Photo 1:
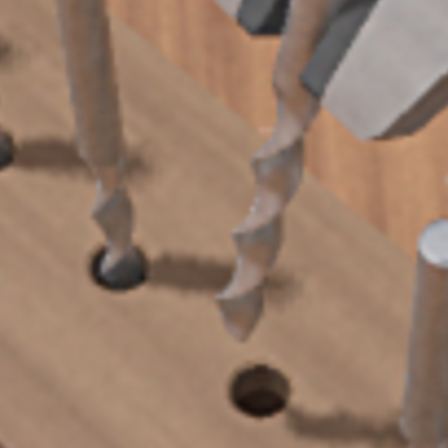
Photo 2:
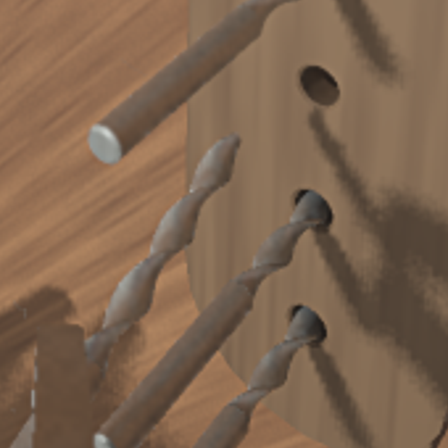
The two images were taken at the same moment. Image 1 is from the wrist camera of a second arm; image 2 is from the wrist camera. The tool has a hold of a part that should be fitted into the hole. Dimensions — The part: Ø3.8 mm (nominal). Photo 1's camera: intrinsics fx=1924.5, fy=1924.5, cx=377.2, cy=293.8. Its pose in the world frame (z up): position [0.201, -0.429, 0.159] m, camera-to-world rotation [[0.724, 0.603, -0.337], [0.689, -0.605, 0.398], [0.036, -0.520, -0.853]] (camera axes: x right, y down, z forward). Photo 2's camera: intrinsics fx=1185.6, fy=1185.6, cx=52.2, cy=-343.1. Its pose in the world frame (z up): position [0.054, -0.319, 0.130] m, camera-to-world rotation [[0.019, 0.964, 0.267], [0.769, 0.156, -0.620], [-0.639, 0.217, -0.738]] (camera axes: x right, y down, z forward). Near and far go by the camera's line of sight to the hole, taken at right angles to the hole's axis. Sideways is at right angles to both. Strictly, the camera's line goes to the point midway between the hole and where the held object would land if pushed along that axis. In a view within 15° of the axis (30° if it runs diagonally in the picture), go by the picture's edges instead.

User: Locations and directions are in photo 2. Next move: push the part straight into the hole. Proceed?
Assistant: Not yet. Tilt the part's tail end 9° to the left and 2° nearer to the camera, pivoting on its leading end. Shift the part 2 mm to the right and 2 mm nearer to the camera. Then push it straight in.
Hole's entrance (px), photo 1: (260, 389)
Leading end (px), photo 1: (233, 322)
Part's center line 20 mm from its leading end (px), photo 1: (273, 179)
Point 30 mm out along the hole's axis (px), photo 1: (254, 190)
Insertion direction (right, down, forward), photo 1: [-0.04, 0.52, 0.85]
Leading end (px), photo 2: (232, 143)
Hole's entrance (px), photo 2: (318, 87)
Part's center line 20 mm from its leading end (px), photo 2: (148, 274)
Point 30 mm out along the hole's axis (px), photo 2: (180, 228)
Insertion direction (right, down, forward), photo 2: [0.64, -0.22, 0.74]
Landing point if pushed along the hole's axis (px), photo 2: (296, 80)
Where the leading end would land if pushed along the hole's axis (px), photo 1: (238, 412)
